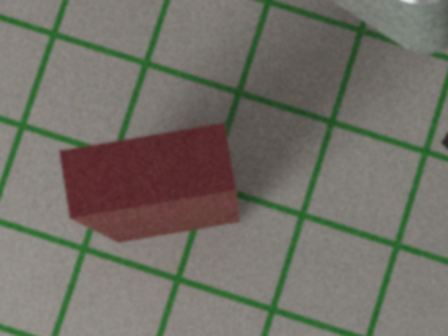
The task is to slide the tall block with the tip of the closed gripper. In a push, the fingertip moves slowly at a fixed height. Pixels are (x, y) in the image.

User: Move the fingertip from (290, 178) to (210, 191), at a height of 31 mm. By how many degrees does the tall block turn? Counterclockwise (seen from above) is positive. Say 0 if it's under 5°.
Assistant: 0
